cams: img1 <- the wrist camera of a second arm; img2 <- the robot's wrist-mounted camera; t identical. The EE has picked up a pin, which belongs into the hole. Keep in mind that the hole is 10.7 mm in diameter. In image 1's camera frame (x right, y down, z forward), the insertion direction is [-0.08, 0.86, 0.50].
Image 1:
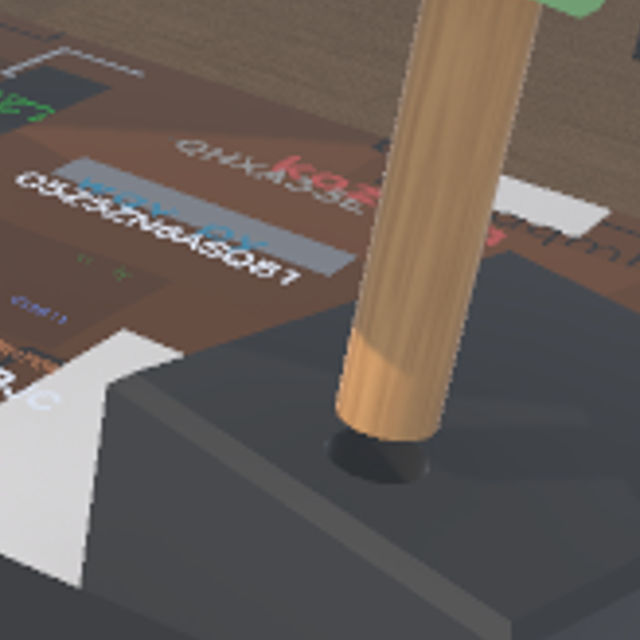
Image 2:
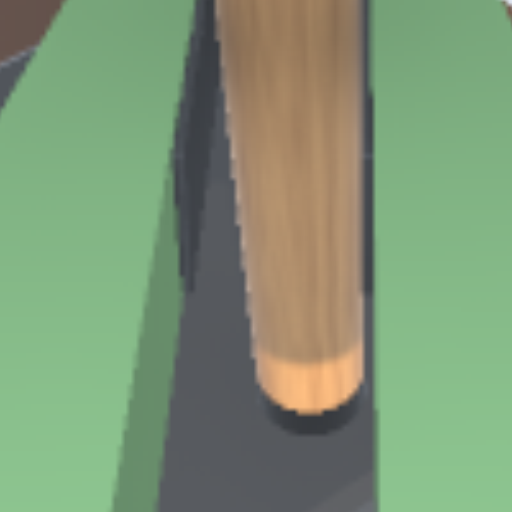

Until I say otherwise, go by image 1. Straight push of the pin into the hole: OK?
Yes. It's lined up and straight, so guide it straight in.
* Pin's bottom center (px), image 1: (387, 414)
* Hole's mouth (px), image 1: (377, 455)
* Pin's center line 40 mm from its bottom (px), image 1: (474, 33)
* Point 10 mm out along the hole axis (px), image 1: (396, 371)
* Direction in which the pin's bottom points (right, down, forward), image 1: [-0.09, 0.87, 0.49]
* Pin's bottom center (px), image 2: (310, 365)
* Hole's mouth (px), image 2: (311, 388)
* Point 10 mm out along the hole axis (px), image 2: (309, 340)
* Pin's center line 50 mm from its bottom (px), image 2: (290, 42)
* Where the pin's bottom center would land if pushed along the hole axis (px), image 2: (311, 388)
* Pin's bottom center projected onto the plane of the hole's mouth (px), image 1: (377, 455)
